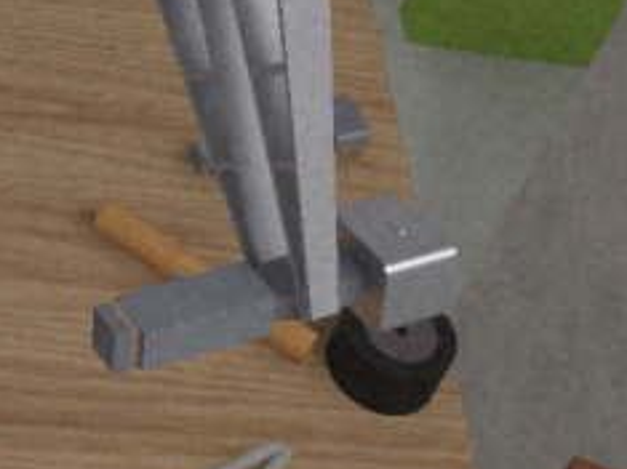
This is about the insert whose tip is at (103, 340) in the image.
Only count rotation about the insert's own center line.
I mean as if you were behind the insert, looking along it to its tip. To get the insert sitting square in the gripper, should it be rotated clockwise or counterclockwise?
clockwise

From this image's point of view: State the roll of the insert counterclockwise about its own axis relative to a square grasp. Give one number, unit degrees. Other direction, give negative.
-31

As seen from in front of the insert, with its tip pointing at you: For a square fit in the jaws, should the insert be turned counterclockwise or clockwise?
counterclockwise
